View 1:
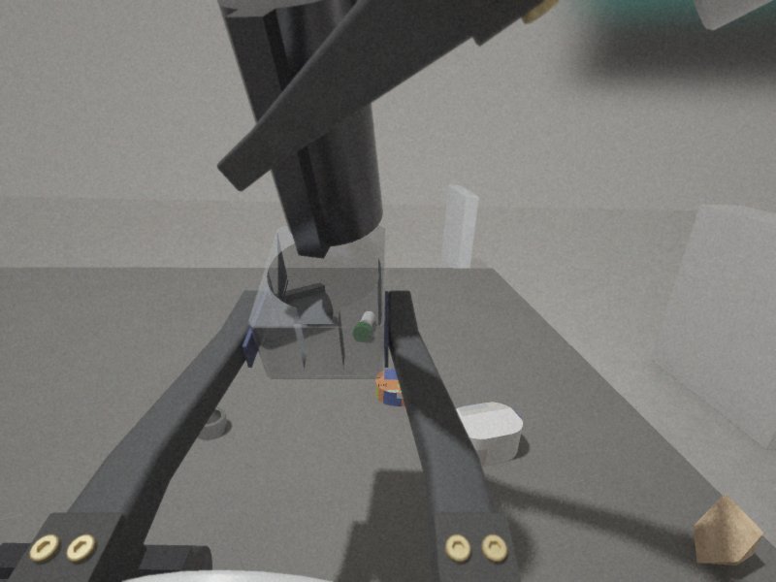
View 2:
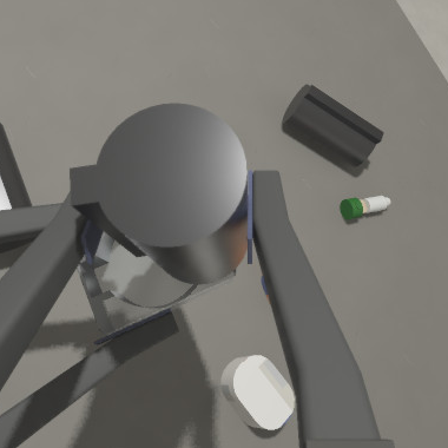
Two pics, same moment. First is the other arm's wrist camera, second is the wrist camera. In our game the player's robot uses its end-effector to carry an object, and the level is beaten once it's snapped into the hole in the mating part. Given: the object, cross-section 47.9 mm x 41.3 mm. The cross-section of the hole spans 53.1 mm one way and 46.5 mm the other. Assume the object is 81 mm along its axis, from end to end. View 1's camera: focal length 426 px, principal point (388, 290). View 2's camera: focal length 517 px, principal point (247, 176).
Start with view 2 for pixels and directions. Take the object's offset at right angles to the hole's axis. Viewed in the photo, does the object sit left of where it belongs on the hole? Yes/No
No
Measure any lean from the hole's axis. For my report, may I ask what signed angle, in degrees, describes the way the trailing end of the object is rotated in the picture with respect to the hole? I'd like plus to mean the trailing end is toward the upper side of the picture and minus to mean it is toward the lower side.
+3°
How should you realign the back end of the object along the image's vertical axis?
Tilt it down
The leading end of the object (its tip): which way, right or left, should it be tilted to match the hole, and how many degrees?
Left, 4°
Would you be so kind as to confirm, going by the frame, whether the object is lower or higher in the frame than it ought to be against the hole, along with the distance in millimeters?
Higher, 6.1 mm
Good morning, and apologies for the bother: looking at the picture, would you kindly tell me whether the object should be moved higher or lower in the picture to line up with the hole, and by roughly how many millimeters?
Lower, by 6.1 mm
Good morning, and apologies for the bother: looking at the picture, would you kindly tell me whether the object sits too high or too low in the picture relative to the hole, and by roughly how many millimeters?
Too high, by 6.1 mm
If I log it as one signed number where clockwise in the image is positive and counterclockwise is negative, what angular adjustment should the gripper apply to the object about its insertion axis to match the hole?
-15°
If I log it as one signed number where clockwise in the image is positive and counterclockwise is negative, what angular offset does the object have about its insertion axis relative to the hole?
15°
